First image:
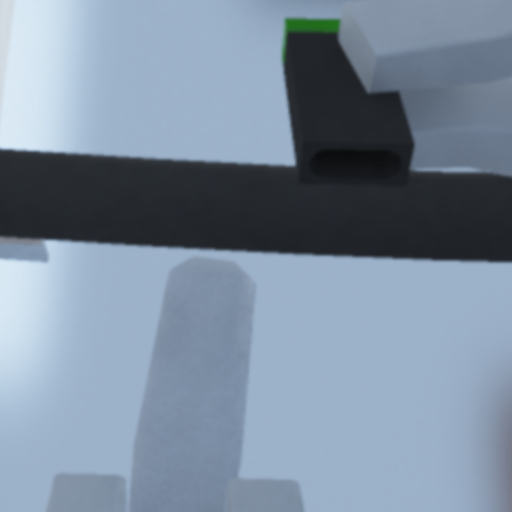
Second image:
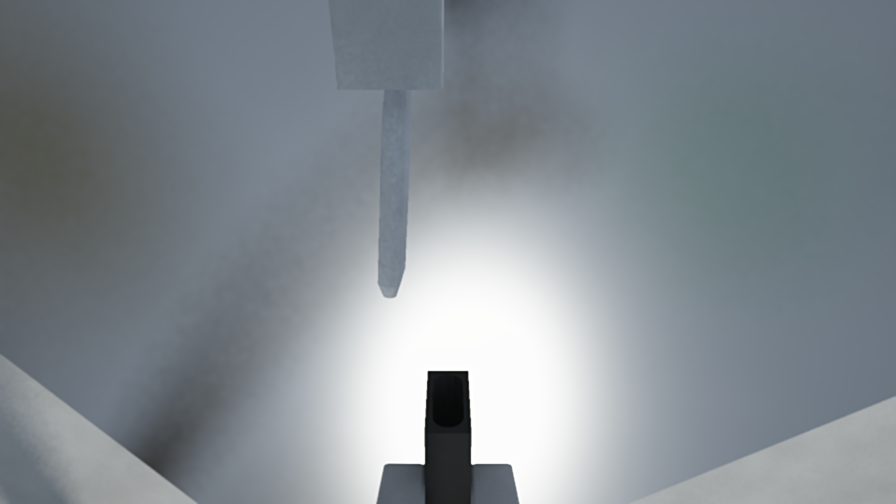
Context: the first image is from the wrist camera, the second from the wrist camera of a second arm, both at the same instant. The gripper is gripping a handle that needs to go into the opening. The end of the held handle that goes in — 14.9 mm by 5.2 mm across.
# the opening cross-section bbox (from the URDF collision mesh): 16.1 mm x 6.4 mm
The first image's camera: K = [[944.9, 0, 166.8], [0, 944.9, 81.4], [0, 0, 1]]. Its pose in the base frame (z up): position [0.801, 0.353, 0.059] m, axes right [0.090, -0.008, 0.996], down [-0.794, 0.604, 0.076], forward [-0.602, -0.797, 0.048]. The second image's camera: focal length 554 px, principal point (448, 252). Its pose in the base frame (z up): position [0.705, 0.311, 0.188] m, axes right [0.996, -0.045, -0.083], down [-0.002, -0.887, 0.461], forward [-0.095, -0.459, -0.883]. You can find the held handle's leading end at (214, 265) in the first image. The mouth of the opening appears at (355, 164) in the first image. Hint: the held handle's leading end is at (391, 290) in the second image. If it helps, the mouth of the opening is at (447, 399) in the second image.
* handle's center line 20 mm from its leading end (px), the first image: (201, 353)
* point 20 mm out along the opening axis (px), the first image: (373, 246)
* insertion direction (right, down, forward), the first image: [0.03, -0.57, 0.82]
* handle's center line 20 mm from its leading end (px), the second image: (394, 208)
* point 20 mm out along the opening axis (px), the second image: (447, 317)
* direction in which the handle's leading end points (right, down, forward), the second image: [-0.06, 0.94, 0.34]
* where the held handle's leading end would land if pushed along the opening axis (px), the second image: (393, 332)
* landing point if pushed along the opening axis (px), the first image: (213, 218)
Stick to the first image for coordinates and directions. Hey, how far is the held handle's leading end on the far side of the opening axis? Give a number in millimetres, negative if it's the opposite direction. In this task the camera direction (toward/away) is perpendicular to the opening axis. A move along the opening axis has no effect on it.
9
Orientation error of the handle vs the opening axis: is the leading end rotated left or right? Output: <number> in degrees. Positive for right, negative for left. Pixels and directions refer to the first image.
6
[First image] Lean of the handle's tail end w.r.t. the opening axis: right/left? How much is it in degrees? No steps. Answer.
6° left
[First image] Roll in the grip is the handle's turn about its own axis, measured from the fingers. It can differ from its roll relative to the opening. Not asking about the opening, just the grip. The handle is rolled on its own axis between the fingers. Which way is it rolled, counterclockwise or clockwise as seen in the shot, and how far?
Clockwise, 2°
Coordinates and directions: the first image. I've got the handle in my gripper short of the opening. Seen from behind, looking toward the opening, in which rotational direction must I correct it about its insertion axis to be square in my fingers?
Counter-clockwise
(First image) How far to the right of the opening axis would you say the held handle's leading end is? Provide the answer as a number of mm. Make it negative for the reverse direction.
-26
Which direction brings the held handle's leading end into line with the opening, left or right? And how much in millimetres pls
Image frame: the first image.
26 mm right
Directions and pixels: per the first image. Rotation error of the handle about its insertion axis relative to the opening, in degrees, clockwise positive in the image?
+2
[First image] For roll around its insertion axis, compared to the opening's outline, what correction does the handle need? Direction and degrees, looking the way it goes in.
Counterclockwise 2°
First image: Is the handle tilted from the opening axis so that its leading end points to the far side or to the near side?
far side
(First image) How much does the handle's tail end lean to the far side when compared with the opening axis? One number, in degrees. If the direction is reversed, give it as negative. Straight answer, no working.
-5
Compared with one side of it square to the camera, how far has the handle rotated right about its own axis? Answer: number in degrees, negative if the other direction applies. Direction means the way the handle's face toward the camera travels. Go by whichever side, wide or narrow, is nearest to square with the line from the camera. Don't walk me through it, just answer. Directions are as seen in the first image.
-2
